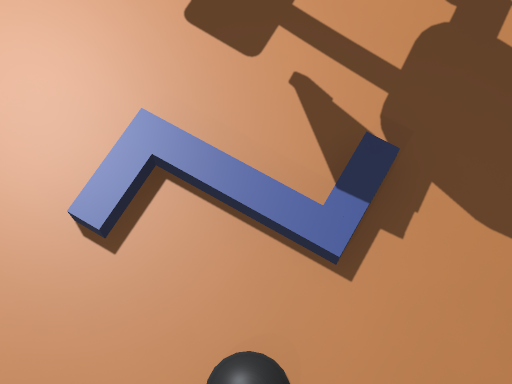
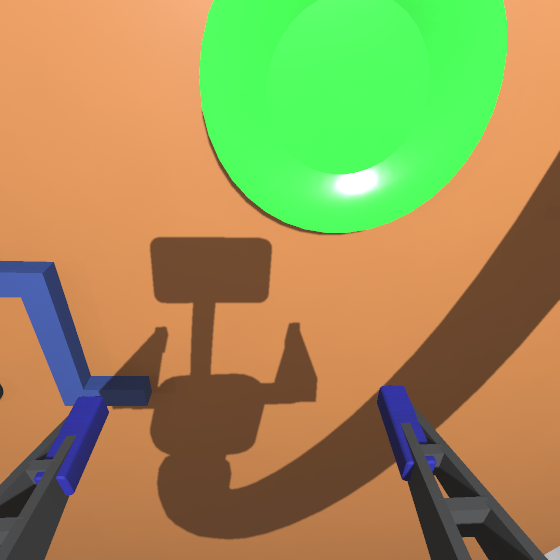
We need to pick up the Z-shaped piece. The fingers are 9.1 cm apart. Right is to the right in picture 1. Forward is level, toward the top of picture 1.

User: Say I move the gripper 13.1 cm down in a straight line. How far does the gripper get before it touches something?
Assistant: All the way
